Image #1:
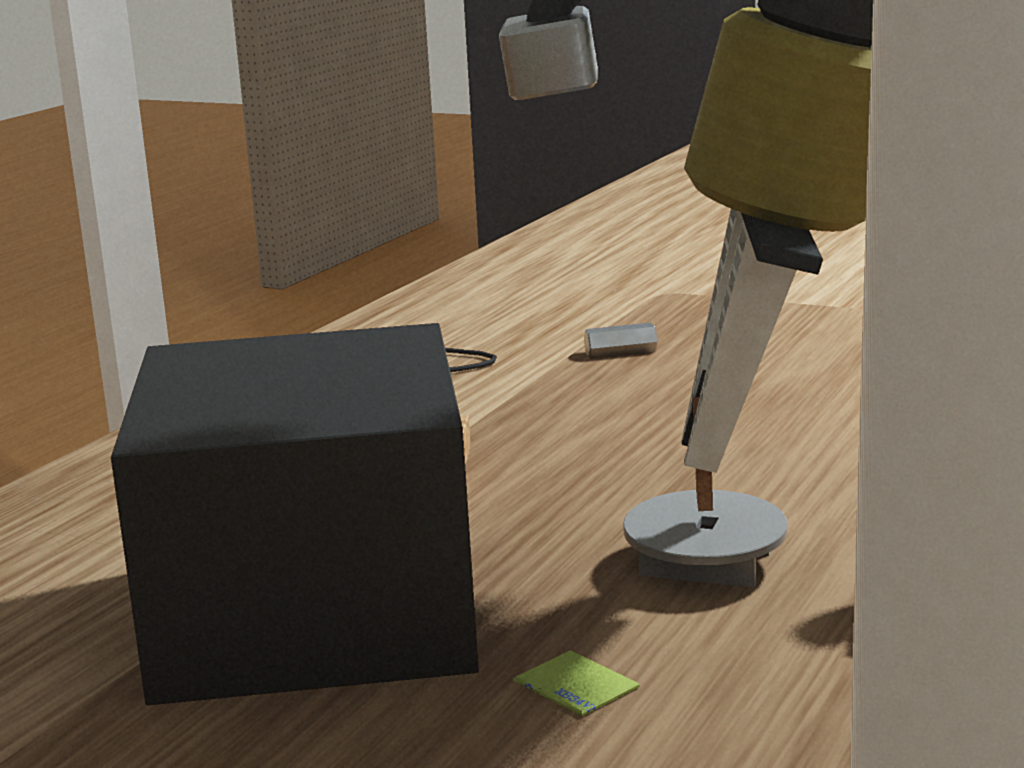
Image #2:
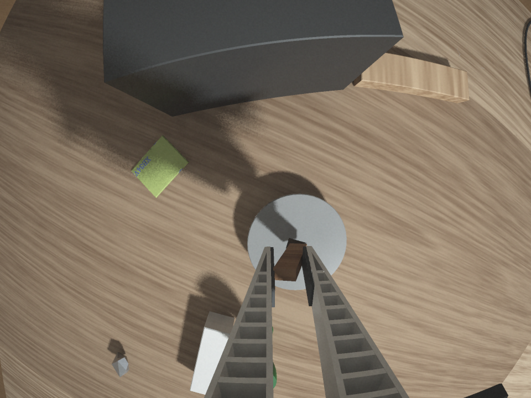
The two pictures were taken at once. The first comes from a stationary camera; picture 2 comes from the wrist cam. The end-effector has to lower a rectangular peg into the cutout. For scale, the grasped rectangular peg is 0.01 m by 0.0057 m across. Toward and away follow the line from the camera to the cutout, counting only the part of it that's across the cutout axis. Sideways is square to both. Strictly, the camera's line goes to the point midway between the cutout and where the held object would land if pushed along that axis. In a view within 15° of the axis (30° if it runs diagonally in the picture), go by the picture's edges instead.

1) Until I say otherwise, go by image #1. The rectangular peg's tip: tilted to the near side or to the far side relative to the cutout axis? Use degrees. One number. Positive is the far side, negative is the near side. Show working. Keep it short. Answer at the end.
Tip at (704, 502)
10 mm back along its center line: (704, 482)
If it were straight, that would be at (704, 478)
The difference has a component of 2.6 px to the near side
At about 1.03 px/mm, that's 2.6 / 1.03 = 2.5 mm
Its back end leans asin(2.5 / 10) = 14° that way, so its tip points to the far side
So: 14
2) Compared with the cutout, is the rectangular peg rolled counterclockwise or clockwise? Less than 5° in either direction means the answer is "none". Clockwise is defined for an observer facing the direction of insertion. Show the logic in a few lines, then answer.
Across its tip, its midline runs from (697, 503) to (712, 502)
Matched to the cutout, that would run from (697, 501) to (712, 503)
So it's rolled about 17° counterclockwise
So: Counterclockwise
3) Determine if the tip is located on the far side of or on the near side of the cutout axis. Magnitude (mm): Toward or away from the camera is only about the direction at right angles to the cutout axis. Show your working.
Image #1: tip at (704, 502), cutout at (706, 522)
Image #2: tip at (298, 248), cutout at (295, 245)
Let g be the gap along the axis, d the offset away from image #1's camera, and s the offset to the right in image #1
s ≈ -0.7 mm
In image #1 it looks 7.4 mm out along the axis: 0.91 g + 0.41 d = 7.4
In image #2 it looks 0.6 mm across the axis (right is positive): 0.9 d - 0.43 s = 0.6
Solving: g = 8.0 mm, d = 0.3 mm
So: Far side, 0.3 mm
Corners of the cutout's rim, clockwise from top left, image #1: (701, 515), (718, 517), (712, 529), (694, 527)
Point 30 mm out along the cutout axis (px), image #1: (705, 449)
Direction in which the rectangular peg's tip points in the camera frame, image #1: [0.09, 0.83, 0.55]
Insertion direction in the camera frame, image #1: [0.05, 0.94, 0.33]
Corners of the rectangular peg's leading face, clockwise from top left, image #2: (289, 243), (306, 243), (306, 253), (289, 252)
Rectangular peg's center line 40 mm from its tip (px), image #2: (286, 270)
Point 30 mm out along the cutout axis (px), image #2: (302, 261)
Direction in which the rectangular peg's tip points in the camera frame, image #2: [0.24, -0.09, 0.97]
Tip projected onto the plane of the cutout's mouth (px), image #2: (296, 244)
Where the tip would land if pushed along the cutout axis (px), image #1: (705, 522)
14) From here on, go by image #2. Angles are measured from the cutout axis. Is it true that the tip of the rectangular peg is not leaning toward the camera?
Yes
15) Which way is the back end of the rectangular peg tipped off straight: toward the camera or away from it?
The back end is tipped toward the camera.
